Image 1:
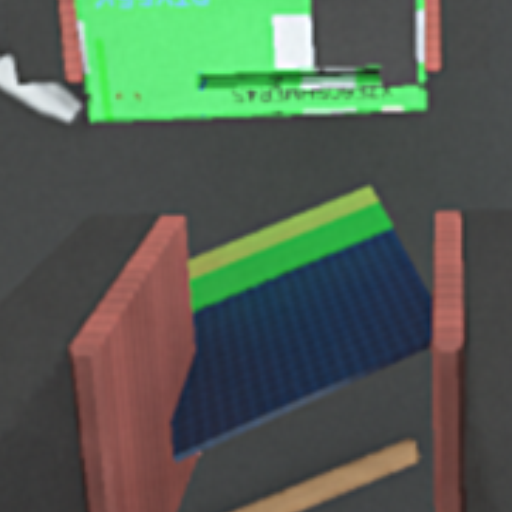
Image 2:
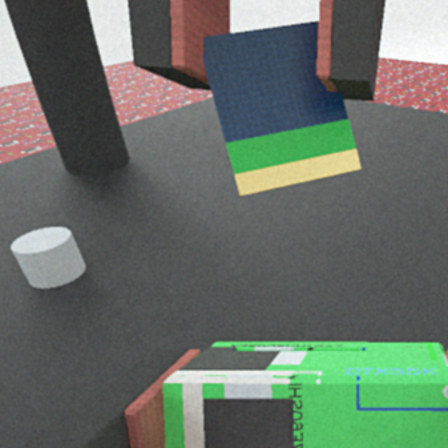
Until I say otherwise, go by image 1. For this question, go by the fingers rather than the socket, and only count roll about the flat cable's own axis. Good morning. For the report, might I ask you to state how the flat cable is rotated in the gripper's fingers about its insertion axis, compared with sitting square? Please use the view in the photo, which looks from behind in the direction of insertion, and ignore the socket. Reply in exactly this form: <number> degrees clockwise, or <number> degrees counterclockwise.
15 degrees counterclockwise

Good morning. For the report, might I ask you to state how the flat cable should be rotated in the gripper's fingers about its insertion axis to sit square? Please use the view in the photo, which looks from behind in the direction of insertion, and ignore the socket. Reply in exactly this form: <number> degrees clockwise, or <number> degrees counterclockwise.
15 degrees clockwise

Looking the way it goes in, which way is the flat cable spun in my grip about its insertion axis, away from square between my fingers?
Counterclockwise

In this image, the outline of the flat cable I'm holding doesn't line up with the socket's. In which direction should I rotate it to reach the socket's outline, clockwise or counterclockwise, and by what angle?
Clockwise, 15°.

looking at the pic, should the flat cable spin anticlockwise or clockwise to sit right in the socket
clockwise

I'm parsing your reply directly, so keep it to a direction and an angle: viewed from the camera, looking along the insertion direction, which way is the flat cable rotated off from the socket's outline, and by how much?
counterclockwise 15°

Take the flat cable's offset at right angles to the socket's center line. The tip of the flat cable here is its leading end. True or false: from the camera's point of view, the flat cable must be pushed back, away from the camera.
False

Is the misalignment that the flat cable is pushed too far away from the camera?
Yes

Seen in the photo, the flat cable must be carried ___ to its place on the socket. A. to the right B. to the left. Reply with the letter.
B

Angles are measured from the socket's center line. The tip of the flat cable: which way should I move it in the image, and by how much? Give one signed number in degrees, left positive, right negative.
-13°

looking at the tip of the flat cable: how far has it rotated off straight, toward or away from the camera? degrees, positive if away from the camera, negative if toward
+5°
